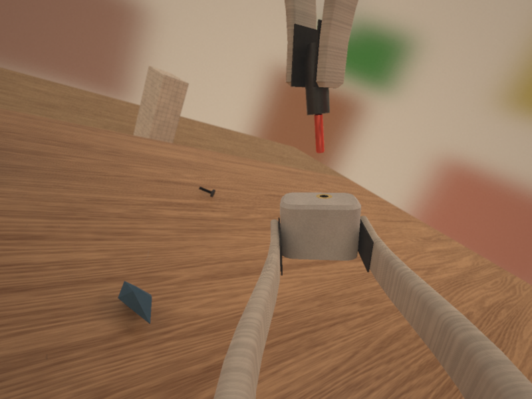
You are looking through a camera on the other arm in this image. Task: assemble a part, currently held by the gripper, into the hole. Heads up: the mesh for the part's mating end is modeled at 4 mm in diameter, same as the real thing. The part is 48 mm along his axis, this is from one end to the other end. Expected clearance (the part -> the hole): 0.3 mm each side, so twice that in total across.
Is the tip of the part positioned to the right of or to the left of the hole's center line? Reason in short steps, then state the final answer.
Tip at (320, 152), hole at (324, 196)
Gap along the axis ≈ 22.8 mm
Pushed straight in, it lands at (319, 198)
Its miss has a component of 5.0 px left
Scale that way ≈ 2.0 px/mm
Offset = 5.0 / 2.0 = 2.5 mm
Answer: left

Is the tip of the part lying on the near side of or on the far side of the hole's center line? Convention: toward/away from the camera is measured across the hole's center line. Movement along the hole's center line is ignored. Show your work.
Tip at (320, 152), hole at (324, 196)
Gap along the axis ≈ 22.8 mm
Pushed straight in, it lands at (319, 198)
Its miss has a component of 1.9 px to the near side
Scale that way ≈ 0.58 px/mm
Offset = 1.9 / 0.58 = 3.3 mm
Answer: near side

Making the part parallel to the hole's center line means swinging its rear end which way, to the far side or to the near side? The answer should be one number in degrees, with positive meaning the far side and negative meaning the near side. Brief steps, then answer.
If it were straight, the part would be seen about 82° from end-on
It's seen about 85° from end-on
Its rear end leans 85 - 82 = 3° to the far side, so its tip points to the near side
Answer: -3
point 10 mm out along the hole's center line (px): (324, 177)
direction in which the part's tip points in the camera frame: [0.10, 0.97, 0.24]
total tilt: 5°
